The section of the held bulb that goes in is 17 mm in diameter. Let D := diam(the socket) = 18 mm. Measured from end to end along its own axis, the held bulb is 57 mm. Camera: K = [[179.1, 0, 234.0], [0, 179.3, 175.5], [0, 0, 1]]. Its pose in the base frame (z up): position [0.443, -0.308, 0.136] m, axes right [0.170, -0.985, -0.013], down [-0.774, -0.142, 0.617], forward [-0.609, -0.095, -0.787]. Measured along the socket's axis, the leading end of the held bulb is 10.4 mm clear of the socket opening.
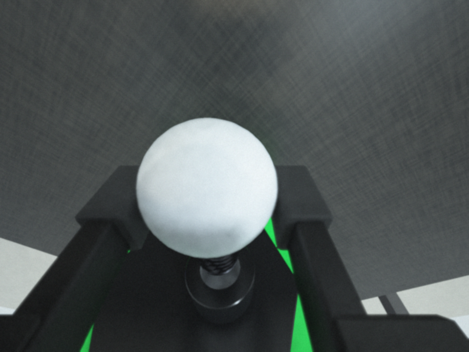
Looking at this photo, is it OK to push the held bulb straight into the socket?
Yes. It's lined up and straight, so guide it straight in.

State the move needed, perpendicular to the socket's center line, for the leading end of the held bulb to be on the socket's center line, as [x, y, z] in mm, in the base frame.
[0.0, 0.1, -0.1]

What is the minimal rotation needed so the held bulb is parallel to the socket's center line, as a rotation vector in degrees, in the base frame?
[0, 0, 0]

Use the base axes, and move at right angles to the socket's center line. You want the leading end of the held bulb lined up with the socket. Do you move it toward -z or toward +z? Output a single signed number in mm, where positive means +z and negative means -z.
-0.1
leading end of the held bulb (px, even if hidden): [218, 255]
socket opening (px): [220, 267]
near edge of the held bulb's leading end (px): [221, 274]
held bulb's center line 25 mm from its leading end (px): [214, 217]
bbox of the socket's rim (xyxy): [200, 248, 239, 289]
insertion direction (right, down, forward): [0.01, 0.79, 0.62]
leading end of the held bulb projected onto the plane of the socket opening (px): [220, 267]
